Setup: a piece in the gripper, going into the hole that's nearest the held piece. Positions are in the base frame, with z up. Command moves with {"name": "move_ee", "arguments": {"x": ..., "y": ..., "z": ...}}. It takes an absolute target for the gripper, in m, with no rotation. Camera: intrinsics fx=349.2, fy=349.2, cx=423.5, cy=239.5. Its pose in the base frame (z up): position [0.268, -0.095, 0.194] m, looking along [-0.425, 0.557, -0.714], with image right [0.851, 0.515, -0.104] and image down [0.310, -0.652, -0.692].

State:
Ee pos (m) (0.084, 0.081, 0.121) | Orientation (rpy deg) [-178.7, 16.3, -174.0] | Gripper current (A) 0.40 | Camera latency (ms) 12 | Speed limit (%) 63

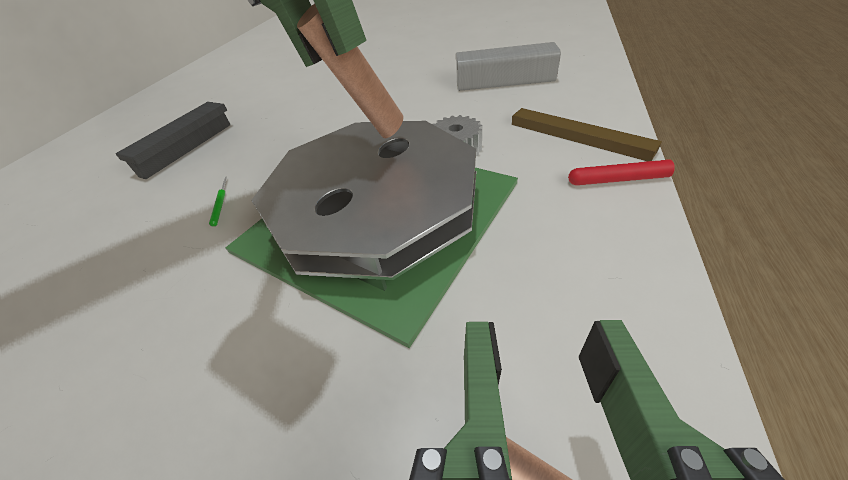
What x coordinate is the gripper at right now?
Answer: 0.084

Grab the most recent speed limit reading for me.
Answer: 63%
